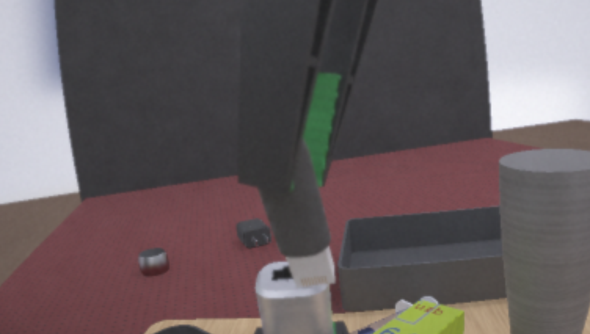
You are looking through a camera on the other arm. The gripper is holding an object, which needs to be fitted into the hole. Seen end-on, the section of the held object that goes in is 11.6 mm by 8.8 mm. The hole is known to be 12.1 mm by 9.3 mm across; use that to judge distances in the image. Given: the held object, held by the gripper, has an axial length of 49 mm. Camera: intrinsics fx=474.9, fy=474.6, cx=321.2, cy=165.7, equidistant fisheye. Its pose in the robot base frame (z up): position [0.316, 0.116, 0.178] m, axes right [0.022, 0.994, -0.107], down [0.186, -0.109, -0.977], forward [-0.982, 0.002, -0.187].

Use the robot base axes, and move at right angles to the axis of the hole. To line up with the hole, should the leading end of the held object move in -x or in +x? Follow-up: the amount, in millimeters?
8.1 mm -x
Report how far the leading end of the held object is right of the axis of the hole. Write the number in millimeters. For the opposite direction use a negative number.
7.7
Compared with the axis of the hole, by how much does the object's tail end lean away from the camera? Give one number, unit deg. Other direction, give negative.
-16
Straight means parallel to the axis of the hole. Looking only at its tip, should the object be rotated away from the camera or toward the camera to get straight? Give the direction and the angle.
Toward the camera, 16°
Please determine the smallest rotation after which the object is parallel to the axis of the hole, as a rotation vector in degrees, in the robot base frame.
[-7, -16, 1]
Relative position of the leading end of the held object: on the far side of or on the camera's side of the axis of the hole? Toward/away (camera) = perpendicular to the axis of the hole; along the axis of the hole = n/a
camera's side
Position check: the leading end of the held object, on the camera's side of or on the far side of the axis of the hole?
camera's side
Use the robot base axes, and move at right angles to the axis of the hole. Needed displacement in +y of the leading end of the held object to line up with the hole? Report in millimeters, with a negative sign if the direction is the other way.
-8.2
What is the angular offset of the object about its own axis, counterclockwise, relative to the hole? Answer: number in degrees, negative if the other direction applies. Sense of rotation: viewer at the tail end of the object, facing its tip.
-4
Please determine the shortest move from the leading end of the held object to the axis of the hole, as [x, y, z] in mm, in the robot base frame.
[-8.1, -8.2, 1.1]
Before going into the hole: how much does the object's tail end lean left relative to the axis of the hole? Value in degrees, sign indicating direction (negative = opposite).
8
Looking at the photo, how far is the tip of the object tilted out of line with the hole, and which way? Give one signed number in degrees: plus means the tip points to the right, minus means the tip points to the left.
8°
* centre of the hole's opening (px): (290, 273)
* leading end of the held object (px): (315, 277)
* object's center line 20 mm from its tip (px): (301, 229)
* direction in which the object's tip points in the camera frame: [0.20, 0.81, 0.55]
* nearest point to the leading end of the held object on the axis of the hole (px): (289, 266)
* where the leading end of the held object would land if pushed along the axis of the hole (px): (316, 285)
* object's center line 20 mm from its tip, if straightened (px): (309, 218)
